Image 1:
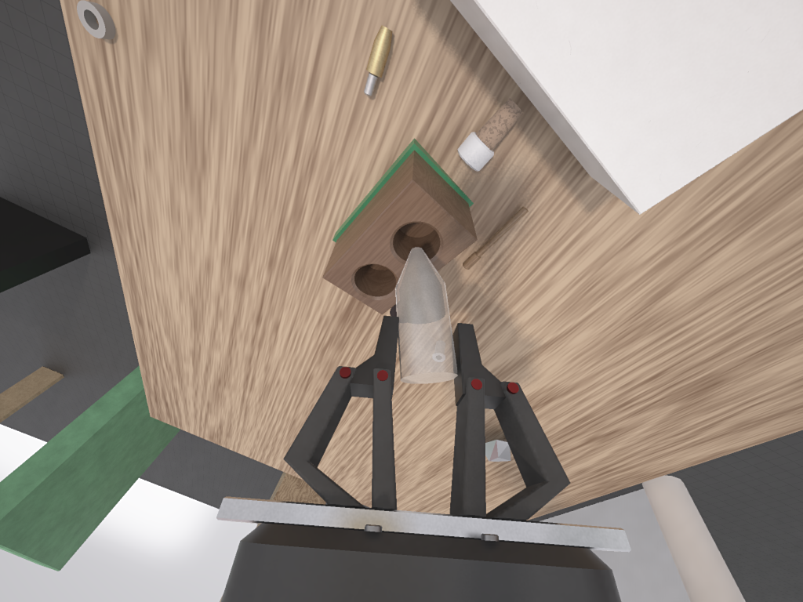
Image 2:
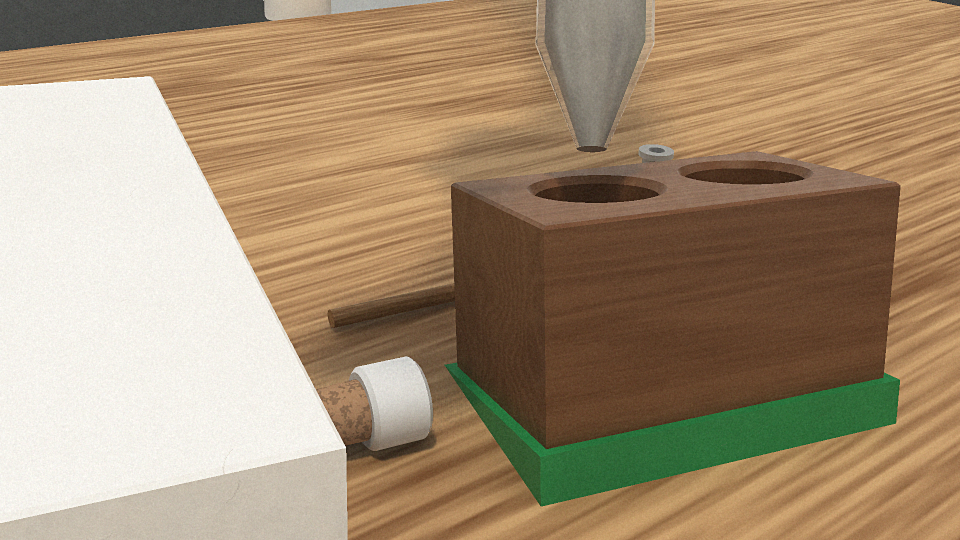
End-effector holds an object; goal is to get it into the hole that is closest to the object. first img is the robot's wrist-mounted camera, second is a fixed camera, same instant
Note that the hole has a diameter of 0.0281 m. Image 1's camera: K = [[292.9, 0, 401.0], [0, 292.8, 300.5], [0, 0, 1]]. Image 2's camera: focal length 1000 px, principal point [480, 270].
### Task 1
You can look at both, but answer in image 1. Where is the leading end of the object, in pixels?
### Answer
[416, 250]
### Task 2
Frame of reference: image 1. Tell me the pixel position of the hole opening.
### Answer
[416, 245]
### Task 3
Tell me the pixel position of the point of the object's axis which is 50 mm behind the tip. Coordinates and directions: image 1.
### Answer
[425, 335]
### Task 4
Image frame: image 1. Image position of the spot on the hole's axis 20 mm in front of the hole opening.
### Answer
[415, 266]
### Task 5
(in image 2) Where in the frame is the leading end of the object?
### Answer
[591, 149]
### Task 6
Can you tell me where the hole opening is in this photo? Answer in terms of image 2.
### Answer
[596, 188]
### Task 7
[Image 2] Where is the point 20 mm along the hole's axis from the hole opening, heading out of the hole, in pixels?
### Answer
[597, 98]
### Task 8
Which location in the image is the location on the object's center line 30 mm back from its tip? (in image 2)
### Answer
[595, 16]
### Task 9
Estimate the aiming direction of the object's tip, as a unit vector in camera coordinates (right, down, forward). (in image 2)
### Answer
[-0.04, 1.00, -0.09]
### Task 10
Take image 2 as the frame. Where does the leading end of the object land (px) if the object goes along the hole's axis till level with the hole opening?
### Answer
[591, 190]
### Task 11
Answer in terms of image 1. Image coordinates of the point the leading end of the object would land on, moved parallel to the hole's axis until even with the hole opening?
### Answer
[417, 241]
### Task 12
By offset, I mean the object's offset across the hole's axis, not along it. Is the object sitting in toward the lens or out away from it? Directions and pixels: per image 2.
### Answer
in
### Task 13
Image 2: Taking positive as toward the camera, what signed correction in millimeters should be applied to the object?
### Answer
-2.5 mm
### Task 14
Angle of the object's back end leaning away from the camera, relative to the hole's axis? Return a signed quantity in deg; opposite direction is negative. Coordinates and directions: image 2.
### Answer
+22
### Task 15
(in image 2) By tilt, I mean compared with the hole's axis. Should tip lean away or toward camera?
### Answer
away
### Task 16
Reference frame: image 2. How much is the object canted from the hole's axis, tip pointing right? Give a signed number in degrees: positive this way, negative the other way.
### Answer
-1
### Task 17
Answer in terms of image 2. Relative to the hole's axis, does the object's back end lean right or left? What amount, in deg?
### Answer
right, 1°
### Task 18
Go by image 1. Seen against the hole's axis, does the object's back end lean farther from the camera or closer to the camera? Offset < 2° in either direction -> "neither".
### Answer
farther
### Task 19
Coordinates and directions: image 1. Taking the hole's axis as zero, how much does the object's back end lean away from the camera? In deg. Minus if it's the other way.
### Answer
+21
